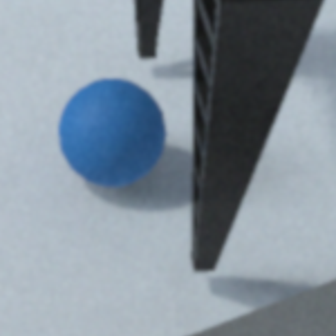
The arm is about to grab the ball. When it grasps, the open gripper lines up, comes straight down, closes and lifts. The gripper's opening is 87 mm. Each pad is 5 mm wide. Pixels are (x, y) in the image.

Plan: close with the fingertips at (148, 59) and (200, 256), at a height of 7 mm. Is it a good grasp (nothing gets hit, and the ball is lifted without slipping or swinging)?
No.
